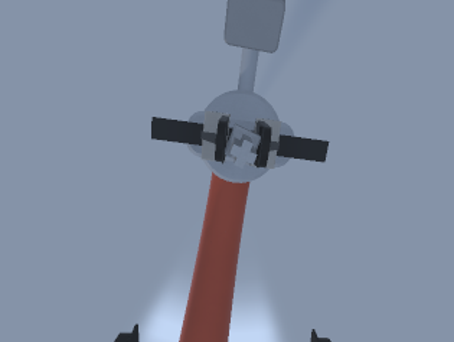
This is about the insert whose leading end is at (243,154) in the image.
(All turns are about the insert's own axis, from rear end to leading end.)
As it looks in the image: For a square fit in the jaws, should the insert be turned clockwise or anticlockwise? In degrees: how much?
anticlockwise, 16 degrees

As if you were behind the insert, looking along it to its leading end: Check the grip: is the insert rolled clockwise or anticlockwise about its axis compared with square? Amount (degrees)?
anticlockwise, 16 degrees

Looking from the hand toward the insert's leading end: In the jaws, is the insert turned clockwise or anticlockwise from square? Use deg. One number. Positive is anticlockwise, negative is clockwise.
16
